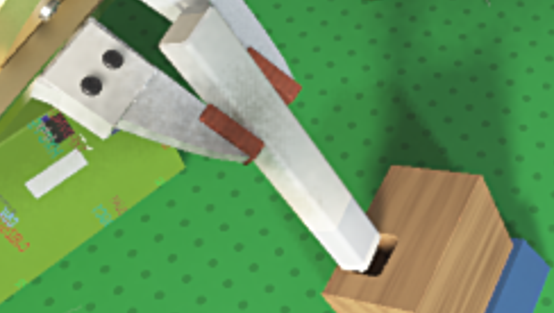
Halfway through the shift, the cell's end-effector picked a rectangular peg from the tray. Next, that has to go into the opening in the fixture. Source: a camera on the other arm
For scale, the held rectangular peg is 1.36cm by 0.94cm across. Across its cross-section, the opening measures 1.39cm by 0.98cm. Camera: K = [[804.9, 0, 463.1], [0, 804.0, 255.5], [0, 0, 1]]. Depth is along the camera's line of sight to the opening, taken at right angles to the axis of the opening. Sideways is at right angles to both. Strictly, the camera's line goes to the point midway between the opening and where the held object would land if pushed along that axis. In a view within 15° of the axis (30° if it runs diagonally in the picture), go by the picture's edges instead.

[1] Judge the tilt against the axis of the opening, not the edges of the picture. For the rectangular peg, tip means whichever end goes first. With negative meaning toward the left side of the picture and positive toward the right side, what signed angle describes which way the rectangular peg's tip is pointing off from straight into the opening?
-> +1.8°
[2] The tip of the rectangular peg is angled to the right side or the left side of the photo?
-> It is angled to the right side.
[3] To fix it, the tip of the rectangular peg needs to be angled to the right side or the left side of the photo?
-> It needs to be angled to the left side.
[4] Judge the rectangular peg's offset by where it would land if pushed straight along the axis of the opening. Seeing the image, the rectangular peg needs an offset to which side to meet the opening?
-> The right
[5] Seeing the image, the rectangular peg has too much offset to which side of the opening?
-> The left
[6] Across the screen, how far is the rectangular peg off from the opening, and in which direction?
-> 3 mm to the left
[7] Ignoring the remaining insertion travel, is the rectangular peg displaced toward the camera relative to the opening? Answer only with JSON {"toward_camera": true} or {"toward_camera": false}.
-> {"toward_camera": false}
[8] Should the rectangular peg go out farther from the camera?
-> No
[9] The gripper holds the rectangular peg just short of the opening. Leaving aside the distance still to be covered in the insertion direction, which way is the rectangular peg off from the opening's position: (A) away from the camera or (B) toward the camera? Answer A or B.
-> A
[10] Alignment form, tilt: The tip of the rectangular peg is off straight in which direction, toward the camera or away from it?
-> The tip is off straight by 2.2° toward the camera.
